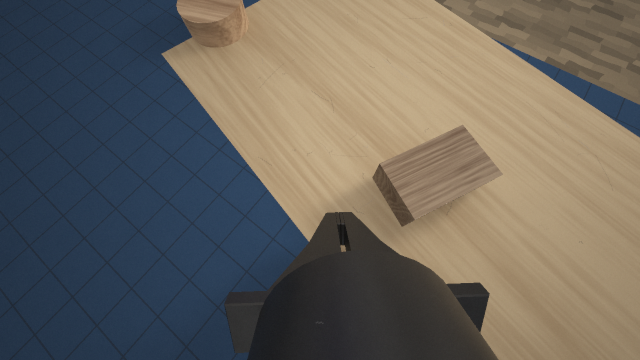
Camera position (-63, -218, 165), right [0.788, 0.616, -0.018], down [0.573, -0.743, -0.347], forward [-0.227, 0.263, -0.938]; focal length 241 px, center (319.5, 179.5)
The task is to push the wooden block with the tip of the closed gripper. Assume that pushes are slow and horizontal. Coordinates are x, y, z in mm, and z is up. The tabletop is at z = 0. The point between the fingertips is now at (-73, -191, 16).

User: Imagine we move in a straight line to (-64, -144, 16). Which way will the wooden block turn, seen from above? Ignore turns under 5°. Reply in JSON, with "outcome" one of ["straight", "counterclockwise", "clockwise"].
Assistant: {"outcome": "clockwise"}
